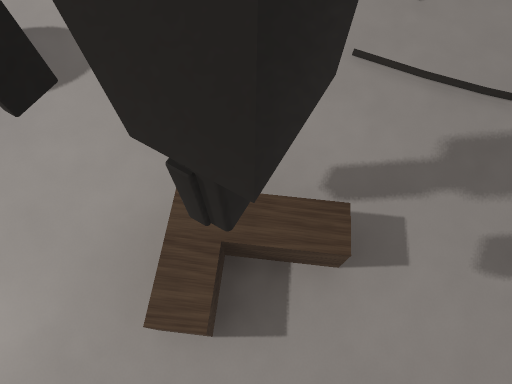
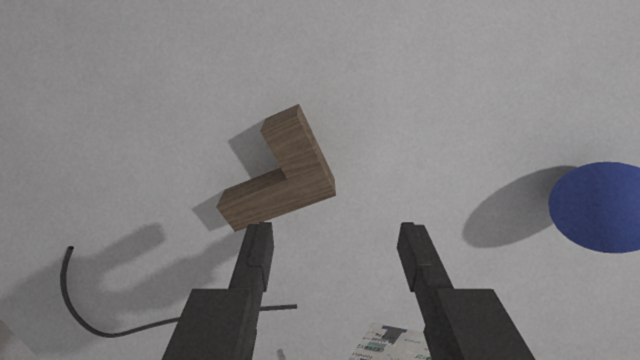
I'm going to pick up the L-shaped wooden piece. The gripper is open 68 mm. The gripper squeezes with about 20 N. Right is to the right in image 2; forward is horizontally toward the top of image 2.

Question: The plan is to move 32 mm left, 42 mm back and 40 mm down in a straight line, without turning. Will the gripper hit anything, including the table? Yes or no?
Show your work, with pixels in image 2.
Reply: Path of the gripper's tip: (335, 235) to (287, 242)
Height above the table: 87 mm to 48 mm
Nothing is in the way.
Answer: No
